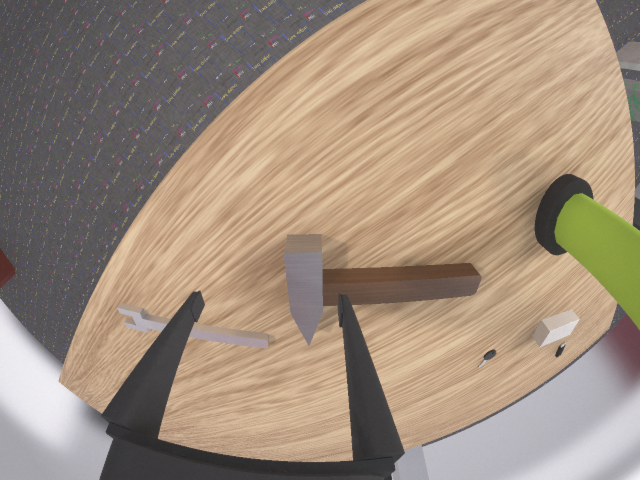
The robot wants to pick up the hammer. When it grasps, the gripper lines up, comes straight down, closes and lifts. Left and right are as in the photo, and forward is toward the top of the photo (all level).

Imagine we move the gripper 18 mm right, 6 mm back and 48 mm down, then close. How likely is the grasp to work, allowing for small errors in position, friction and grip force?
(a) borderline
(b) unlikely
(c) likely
a
